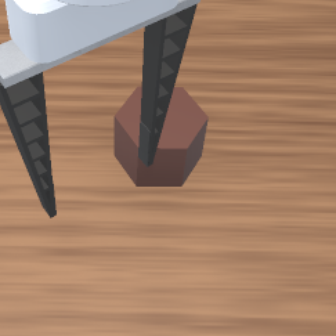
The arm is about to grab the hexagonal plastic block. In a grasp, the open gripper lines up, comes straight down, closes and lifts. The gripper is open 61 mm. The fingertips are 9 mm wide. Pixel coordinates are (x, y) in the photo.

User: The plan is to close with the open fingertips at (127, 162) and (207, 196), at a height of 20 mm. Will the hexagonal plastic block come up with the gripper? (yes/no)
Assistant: no
